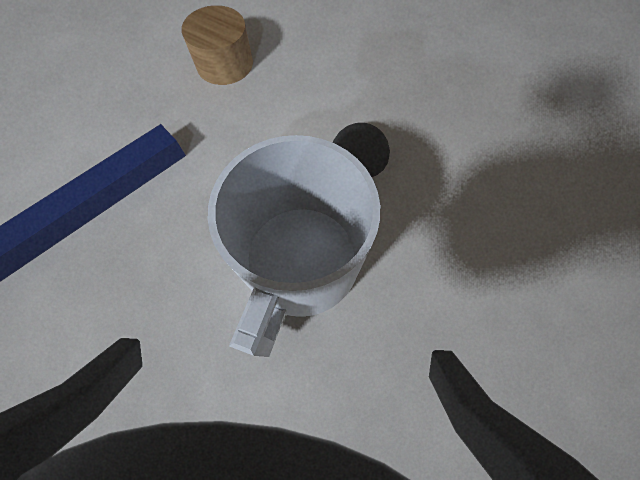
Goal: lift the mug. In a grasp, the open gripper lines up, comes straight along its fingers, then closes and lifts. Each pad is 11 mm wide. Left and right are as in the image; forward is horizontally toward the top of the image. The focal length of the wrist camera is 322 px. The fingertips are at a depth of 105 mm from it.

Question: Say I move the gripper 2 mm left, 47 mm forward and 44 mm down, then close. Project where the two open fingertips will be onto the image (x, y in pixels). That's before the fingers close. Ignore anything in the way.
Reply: (200, 257) and (386, 264)

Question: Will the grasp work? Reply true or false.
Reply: true

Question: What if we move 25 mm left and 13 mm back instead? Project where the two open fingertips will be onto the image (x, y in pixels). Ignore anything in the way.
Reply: (53, 398) and (356, 409)

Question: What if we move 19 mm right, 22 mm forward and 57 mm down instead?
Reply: (243, 310) and (425, 317)

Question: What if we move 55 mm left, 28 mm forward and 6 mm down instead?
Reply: (16, 273) and (268, 283)

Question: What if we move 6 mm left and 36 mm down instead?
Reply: (170, 355) and (388, 364)

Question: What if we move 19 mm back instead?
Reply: (129, 418) and (437, 430)

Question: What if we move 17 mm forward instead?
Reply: (151, 300) and (424, 310)
